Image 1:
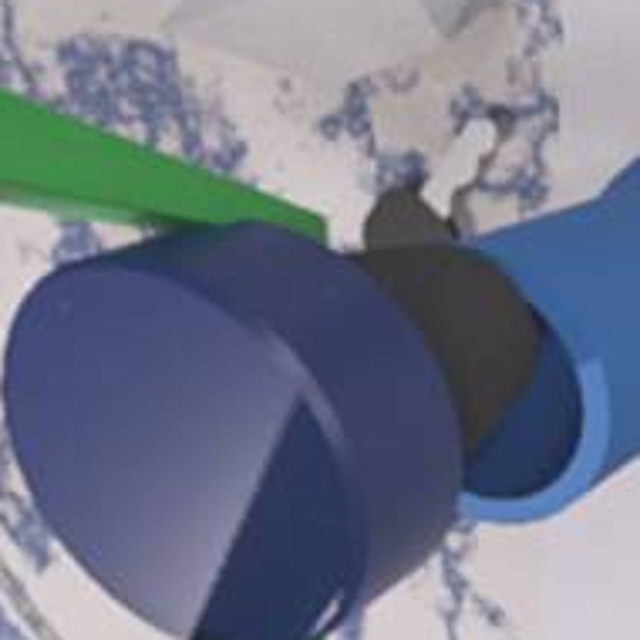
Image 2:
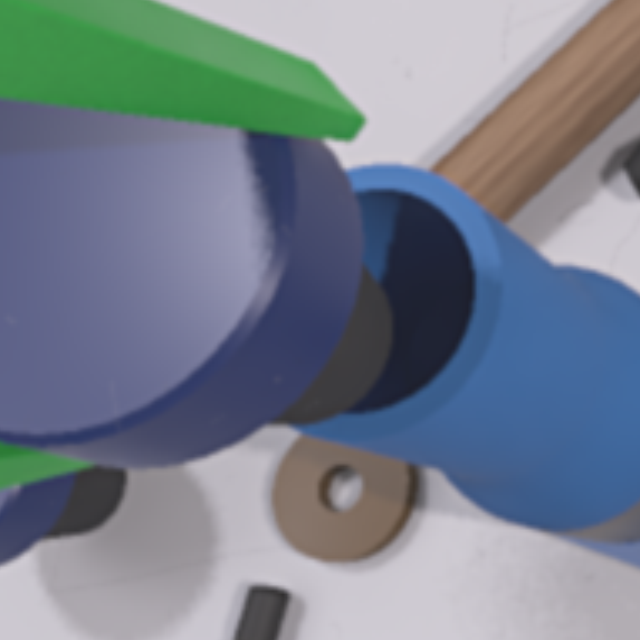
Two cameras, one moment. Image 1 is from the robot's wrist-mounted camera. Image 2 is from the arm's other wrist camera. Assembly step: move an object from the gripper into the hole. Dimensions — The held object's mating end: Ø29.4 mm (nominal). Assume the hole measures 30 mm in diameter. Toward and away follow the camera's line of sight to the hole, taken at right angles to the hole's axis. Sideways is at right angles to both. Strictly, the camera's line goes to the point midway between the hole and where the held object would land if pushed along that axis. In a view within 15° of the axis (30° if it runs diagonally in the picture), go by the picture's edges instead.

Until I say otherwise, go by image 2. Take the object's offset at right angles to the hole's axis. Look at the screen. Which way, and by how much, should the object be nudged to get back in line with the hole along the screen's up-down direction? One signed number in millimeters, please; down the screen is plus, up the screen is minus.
-8 mm
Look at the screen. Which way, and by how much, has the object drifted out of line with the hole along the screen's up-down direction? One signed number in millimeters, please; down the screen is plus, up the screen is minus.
+8 mm
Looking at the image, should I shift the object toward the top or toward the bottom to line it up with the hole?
Shift it toward the top of the image.
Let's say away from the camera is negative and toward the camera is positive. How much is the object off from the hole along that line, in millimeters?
-3 mm
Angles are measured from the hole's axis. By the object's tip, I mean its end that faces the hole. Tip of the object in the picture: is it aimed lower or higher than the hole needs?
lower
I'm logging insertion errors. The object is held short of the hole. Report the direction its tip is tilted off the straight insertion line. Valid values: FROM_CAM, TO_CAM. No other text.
FROM_CAM
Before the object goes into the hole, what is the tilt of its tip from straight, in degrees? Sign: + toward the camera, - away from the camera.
-1.5°
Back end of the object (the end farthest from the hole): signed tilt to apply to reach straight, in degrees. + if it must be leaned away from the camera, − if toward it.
1.5°
